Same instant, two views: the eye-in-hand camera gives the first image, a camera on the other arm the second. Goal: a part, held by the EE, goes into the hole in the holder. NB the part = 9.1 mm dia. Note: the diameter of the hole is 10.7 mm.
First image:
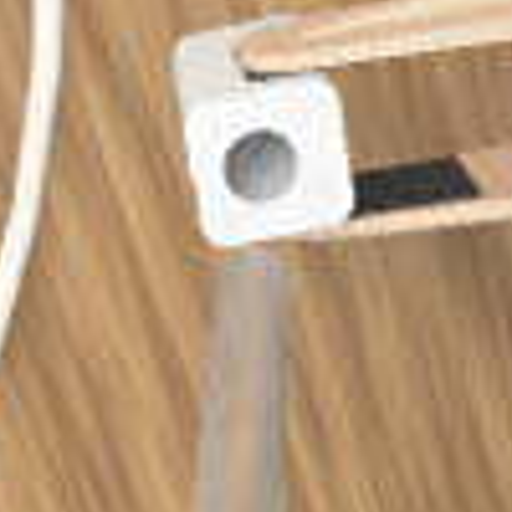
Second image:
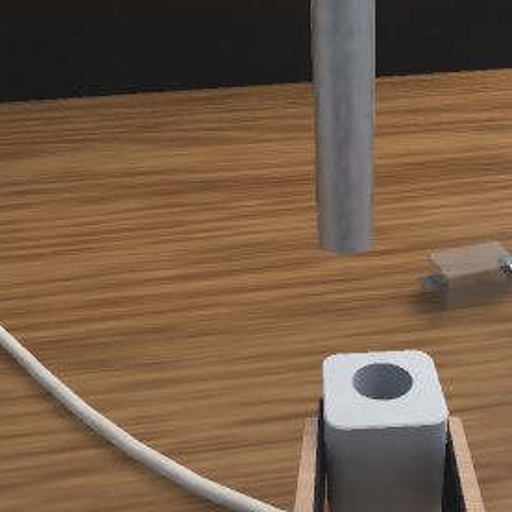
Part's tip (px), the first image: (254, 278)
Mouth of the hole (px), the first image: (260, 166)
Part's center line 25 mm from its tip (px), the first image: (249, 362)
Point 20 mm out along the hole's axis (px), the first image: (273, 218)
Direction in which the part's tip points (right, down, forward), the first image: [0.10, -0.51, 0.85]
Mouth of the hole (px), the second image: (382, 380)
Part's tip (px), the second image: (346, 244)
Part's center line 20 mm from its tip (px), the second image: (344, 117)
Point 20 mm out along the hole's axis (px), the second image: (383, 279)
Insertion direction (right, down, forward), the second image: [0.03, 0.87, 0.49]
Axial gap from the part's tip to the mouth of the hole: 25 mm
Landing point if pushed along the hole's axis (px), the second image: (348, 369)
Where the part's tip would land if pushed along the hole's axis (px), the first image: (240, 211)

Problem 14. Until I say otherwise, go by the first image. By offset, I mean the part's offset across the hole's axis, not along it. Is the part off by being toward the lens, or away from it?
Away from the lens, 5 mm.

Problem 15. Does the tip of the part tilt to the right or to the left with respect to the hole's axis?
Right

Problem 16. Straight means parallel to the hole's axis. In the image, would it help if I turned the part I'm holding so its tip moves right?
No

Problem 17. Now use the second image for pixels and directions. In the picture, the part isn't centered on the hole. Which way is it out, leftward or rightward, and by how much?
Leftward, 6 mm

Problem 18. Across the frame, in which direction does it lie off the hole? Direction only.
left
